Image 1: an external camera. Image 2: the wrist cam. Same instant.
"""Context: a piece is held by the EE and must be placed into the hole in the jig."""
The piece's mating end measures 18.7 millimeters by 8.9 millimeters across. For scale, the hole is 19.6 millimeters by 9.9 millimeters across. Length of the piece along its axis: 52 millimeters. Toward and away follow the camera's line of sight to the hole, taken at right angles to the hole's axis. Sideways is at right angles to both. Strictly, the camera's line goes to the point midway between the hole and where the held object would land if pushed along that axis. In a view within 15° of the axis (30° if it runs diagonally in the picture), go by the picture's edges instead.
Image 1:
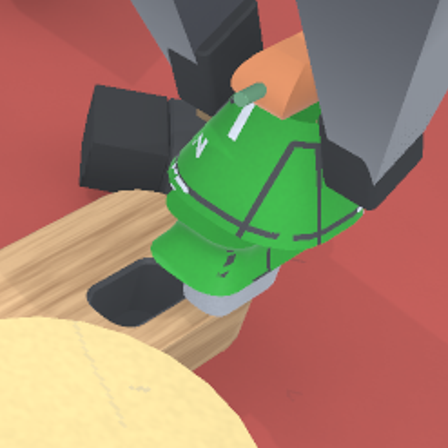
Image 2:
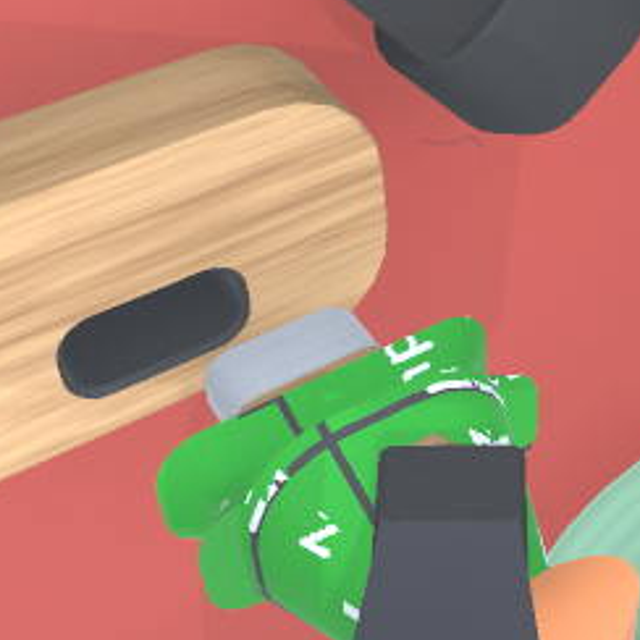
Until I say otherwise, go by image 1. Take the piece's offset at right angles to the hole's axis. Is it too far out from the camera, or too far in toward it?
Too far out from the camera, 7 mm.
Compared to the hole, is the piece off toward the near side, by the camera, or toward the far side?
Toward the far side, 7 mm.
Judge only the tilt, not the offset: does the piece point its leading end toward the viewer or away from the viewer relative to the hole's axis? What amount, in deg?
0°
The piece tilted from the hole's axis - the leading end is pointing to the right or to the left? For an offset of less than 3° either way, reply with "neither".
neither
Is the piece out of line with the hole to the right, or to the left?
right
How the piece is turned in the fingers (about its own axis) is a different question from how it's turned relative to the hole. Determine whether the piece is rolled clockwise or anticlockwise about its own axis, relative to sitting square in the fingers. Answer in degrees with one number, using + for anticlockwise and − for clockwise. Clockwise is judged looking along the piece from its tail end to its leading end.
0
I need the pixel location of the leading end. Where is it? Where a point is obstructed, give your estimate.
[227, 287]
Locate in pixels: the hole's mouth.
[140, 291]
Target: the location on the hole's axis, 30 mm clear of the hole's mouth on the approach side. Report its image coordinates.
[183, 157]
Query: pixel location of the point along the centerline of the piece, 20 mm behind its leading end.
[260, 200]
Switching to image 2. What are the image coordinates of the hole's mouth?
[157, 333]
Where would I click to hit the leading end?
[279, 355]
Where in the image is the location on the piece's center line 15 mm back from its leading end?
[343, 441]
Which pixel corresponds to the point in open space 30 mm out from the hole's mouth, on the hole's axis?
[284, 526]
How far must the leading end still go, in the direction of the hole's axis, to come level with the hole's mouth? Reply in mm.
2 mm
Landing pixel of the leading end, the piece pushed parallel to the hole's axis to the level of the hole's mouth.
[272, 346]
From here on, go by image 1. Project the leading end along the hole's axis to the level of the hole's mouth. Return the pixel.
[224, 294]
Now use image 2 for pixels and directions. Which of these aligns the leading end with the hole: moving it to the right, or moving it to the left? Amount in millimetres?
9 mm left
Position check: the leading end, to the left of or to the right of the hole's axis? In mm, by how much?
9 mm right
